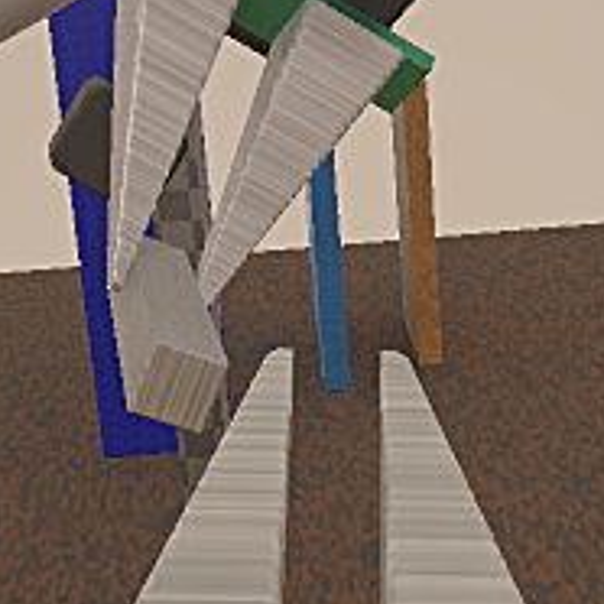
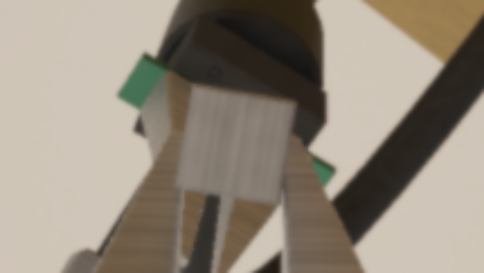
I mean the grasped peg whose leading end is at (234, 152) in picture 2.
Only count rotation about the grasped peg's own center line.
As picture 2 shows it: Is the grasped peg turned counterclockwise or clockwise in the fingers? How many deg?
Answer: clockwise, 9°
